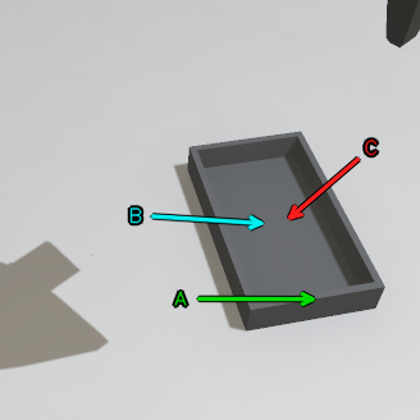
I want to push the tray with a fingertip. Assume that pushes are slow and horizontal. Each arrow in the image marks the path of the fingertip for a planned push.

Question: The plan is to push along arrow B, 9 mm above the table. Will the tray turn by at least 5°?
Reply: No.

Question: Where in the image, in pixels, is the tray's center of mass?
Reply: (275, 226)

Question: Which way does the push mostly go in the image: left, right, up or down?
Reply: right
